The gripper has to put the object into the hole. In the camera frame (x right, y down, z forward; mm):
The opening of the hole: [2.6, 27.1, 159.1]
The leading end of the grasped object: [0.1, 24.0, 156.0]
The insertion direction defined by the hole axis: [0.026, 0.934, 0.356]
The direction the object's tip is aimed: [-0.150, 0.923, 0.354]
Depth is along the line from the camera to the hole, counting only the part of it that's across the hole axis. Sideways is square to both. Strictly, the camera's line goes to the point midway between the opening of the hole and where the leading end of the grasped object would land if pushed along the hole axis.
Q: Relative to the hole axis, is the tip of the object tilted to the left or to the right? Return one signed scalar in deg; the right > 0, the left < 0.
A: -10
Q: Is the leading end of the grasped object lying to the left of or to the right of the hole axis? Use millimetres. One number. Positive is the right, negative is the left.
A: -2
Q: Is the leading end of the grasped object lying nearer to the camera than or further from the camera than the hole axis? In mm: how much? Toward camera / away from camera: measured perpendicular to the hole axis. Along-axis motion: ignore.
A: nearer, 2 mm
